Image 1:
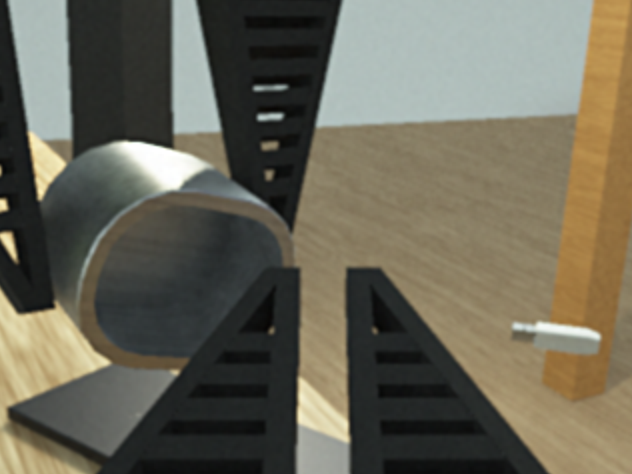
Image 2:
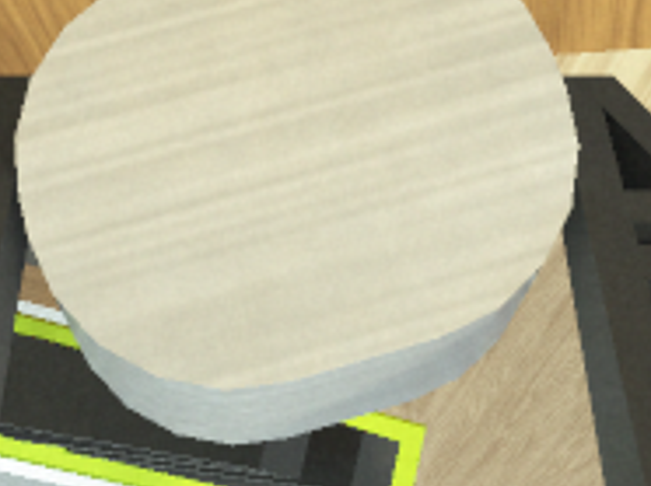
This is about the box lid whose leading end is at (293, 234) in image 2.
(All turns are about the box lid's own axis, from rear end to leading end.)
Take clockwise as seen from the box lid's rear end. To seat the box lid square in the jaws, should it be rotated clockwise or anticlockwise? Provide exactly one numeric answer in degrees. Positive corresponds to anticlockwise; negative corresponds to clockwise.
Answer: -17

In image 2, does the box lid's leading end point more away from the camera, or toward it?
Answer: Away
